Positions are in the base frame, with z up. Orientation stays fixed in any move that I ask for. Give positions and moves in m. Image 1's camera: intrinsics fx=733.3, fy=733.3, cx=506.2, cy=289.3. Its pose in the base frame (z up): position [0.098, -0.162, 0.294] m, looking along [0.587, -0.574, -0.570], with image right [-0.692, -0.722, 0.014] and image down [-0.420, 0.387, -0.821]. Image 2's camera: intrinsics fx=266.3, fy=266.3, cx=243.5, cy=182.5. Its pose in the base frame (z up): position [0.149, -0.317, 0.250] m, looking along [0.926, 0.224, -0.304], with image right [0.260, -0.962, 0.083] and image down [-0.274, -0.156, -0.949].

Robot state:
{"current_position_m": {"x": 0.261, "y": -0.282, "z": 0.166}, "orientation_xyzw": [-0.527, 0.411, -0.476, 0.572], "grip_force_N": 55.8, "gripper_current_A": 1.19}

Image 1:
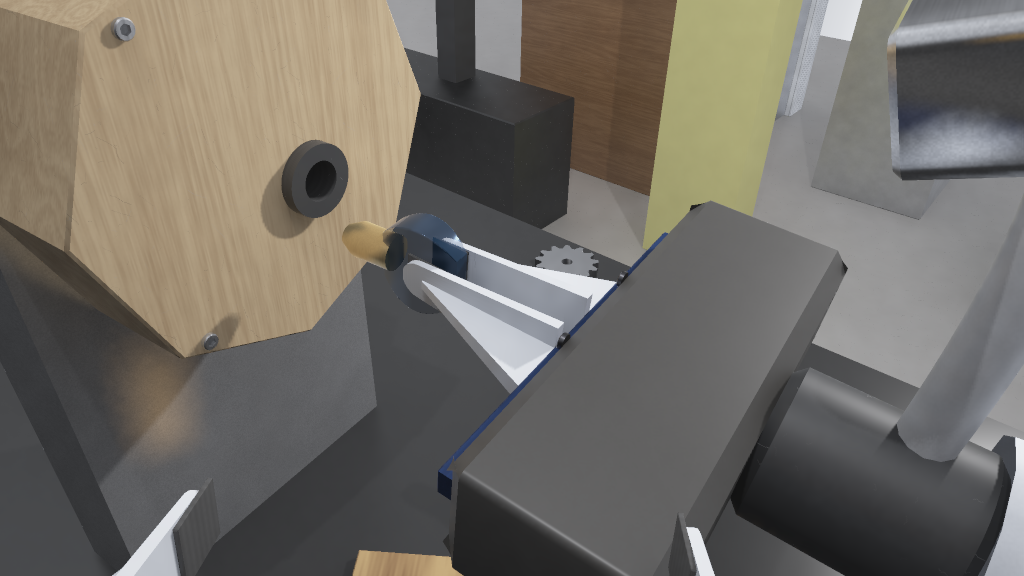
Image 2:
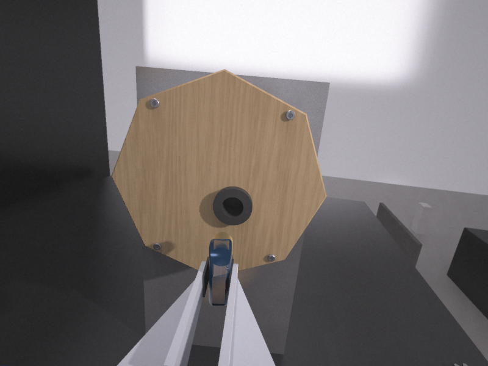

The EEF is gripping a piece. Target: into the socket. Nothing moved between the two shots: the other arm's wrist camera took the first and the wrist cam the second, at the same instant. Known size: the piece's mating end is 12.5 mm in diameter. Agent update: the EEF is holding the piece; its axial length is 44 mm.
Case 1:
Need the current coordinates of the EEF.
{"x": 0.261, "y": -0.282, "z": 0.166}
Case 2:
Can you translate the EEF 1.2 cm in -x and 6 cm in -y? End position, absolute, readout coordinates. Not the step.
{"x": 0.249, "y": -0.342, "z": 0.166}
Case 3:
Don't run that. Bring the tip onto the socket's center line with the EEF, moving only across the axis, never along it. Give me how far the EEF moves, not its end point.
{"x": 0.001, "y": -0.004, "z": 0.014}
